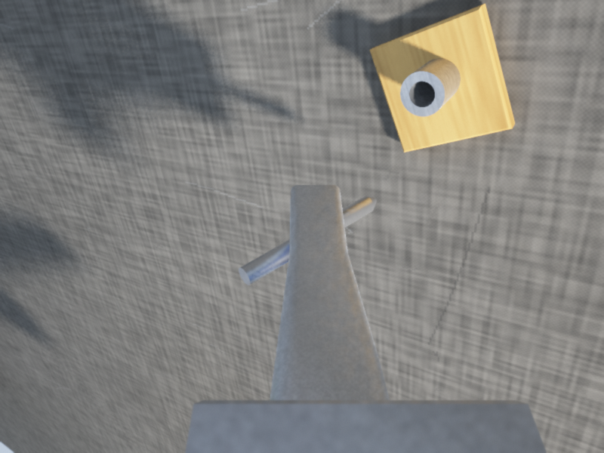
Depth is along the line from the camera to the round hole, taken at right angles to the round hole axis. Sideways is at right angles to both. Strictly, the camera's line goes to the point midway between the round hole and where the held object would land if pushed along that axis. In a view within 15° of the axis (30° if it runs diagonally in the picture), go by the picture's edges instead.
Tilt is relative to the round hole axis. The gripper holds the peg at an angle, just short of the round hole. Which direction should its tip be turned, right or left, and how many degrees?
Left, 13 degrees

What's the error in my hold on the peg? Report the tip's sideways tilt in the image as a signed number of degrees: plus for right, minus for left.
13°

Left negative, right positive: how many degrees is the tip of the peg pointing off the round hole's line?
13°

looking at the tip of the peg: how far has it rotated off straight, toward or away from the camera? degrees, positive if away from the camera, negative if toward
-16°

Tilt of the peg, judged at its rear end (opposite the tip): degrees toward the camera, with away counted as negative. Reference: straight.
-16°

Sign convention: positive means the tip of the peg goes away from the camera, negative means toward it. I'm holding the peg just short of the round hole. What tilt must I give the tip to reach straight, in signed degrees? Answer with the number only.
16

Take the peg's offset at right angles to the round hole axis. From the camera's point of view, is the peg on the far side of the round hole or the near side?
The far side

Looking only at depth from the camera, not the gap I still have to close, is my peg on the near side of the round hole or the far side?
It's on the far side.
